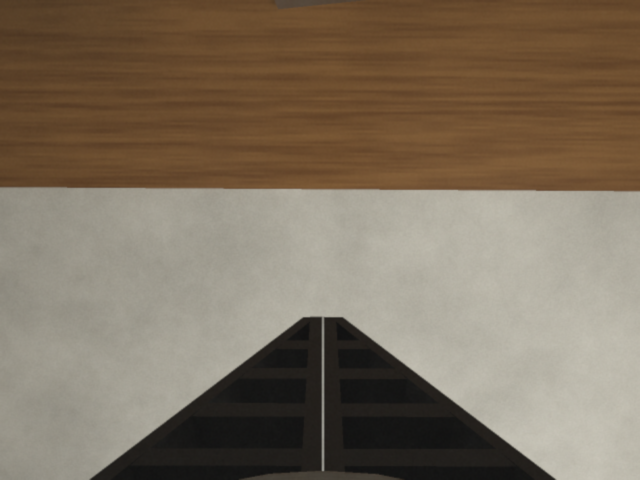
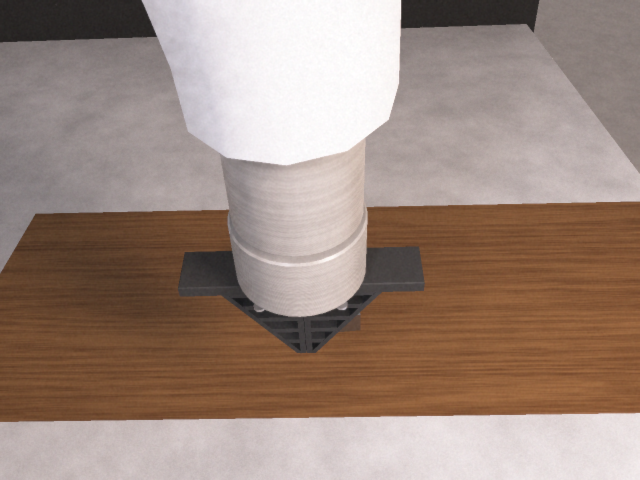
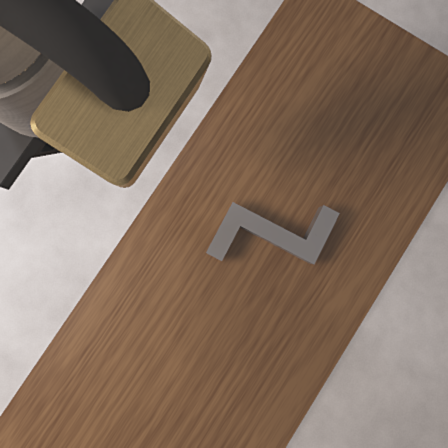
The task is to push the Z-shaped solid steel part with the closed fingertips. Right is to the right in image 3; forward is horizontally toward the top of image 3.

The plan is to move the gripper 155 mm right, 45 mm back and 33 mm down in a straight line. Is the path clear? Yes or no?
Yes
